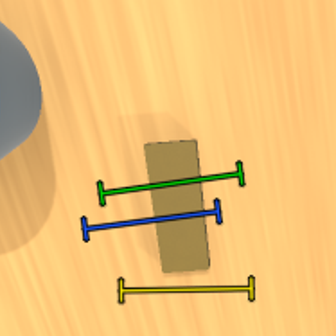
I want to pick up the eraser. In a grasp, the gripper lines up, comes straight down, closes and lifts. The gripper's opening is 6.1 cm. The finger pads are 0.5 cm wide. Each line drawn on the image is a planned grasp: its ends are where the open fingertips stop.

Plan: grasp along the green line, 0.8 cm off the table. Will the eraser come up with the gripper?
Yes.
